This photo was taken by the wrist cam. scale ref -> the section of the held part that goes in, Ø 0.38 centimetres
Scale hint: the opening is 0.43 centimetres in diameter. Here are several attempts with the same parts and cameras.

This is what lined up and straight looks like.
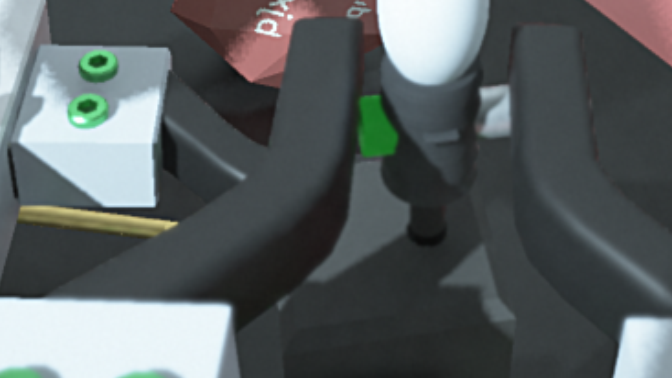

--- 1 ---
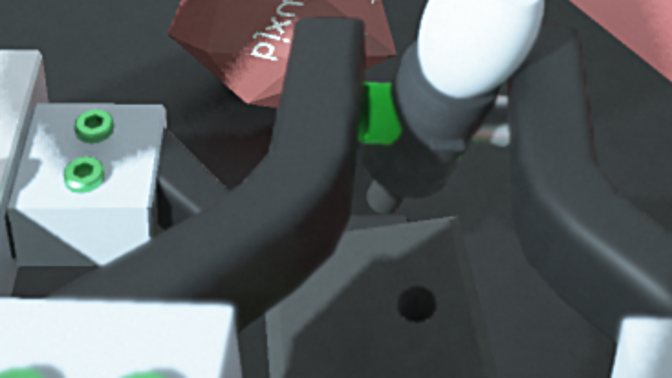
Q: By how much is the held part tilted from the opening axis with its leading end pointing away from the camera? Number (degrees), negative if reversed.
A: 6.4

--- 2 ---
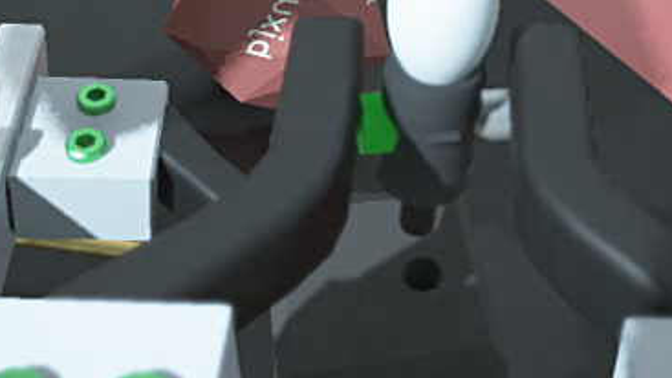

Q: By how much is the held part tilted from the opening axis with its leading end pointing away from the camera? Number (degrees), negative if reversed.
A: -0.3

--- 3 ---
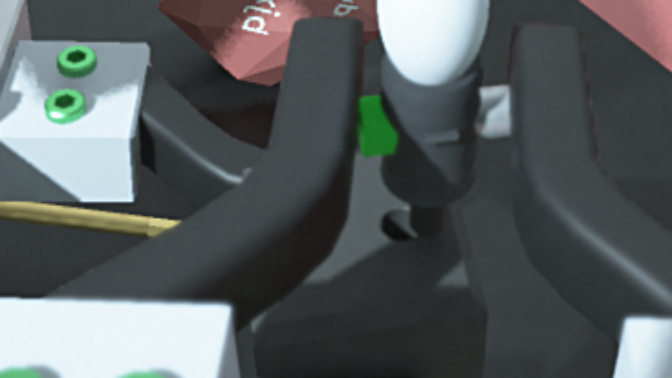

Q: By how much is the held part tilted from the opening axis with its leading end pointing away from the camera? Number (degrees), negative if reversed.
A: 0.0

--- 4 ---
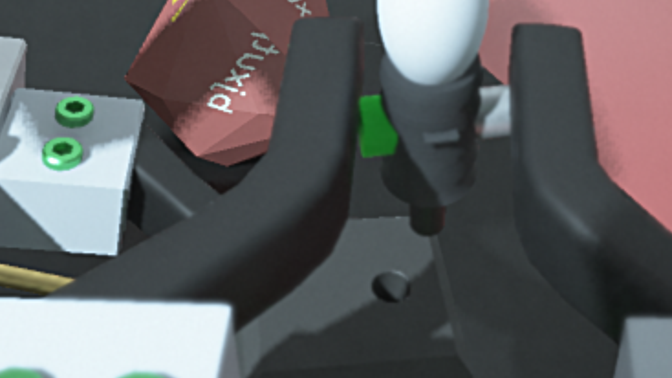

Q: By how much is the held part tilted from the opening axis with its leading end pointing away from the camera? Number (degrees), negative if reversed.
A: 6.6

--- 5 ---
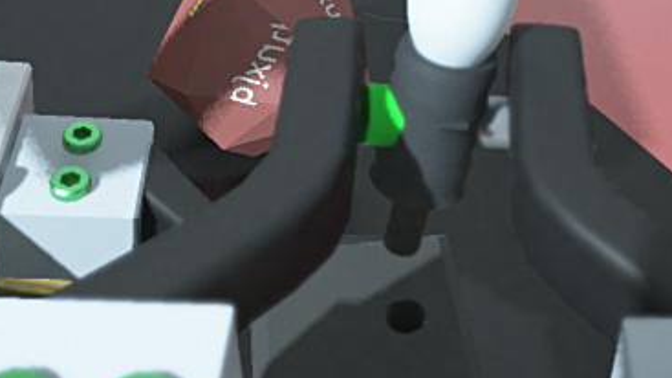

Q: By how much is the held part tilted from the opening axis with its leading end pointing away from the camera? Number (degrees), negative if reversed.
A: -9.4

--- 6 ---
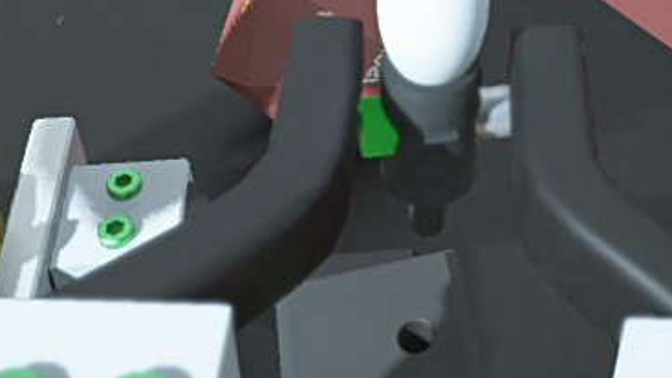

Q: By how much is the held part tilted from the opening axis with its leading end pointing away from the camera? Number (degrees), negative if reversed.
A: -1.5

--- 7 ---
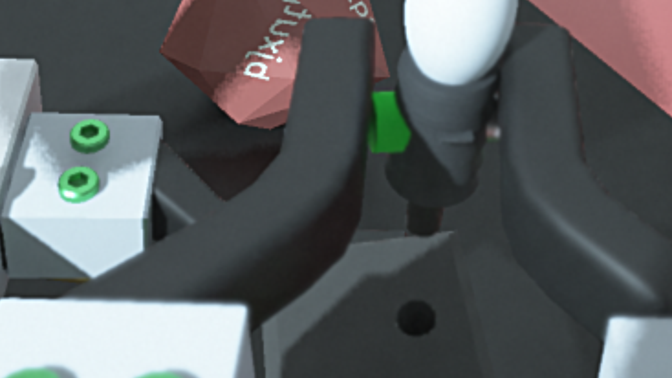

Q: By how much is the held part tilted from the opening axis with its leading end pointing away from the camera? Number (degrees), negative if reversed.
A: -0.7
